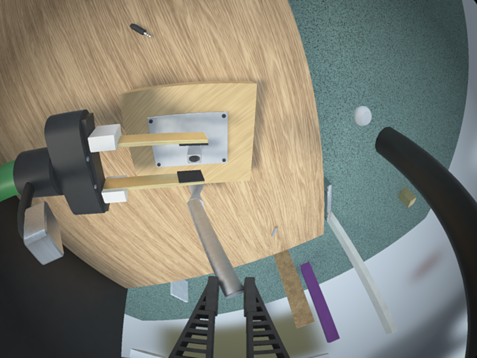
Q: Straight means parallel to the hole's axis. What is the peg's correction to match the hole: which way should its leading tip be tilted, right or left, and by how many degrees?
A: Right, 15.5 degrees
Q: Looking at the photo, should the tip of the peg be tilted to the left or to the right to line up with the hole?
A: To the right.
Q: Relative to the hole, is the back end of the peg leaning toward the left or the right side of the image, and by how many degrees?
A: Toward the right side, 15.5 degrees
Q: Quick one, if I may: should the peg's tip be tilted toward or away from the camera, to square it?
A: Toward
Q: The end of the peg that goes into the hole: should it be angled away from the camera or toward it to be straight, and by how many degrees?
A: Toward the camera, 4.7°
